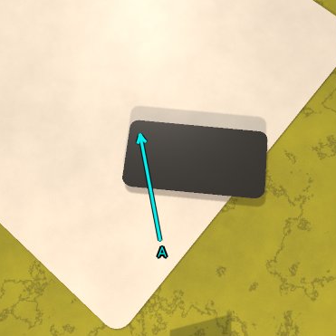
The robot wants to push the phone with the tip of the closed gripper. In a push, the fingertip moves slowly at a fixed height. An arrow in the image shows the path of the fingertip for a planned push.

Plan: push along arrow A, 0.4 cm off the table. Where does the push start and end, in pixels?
From (160, 239) to (140, 134)

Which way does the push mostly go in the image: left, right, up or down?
up

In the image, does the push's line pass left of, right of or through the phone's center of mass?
Left of it

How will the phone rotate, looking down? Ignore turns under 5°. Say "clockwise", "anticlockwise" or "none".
clockwise
